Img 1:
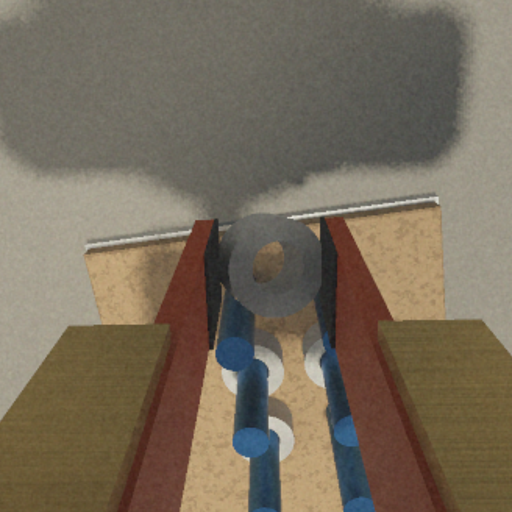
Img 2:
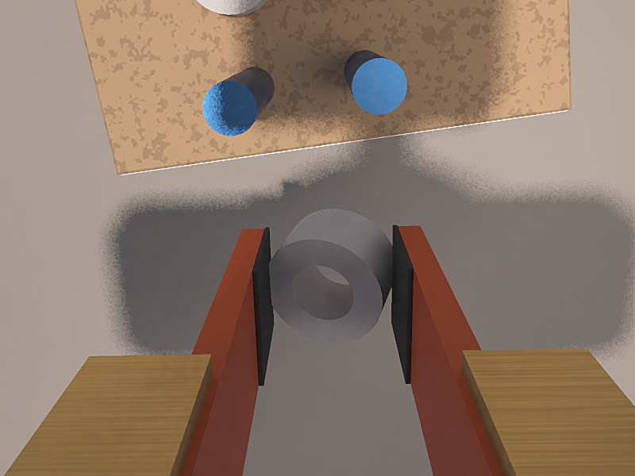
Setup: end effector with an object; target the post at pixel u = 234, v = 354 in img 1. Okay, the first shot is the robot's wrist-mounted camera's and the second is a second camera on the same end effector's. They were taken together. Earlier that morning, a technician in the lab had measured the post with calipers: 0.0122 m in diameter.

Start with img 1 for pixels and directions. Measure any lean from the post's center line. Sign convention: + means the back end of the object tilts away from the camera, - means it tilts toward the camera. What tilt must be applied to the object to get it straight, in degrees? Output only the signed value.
+13.1
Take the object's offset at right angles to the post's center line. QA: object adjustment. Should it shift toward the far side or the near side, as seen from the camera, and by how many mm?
Far side, 37 mm
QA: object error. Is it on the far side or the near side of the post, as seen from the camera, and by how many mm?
Near side, 37 mm
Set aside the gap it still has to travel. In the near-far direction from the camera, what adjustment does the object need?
Move it farther from the camera.
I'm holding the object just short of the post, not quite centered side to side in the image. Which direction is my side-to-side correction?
Leftward.
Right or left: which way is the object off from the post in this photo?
It's off to the right.
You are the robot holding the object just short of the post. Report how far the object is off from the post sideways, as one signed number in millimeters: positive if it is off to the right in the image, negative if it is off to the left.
+6 mm
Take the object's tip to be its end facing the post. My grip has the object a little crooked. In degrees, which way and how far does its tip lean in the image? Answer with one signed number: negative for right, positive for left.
16.9°
